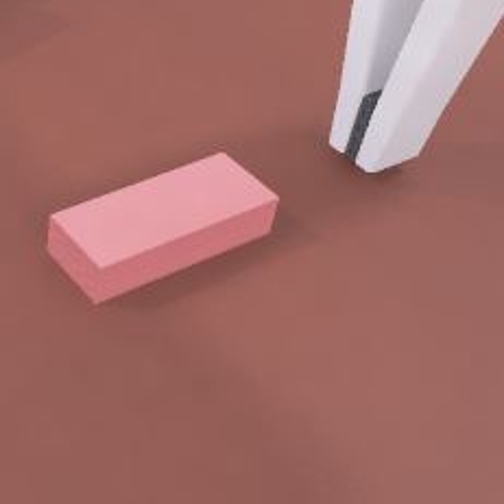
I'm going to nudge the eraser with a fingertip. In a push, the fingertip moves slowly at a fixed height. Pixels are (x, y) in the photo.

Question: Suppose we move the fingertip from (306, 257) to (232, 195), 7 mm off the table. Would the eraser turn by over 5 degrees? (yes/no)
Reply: yes
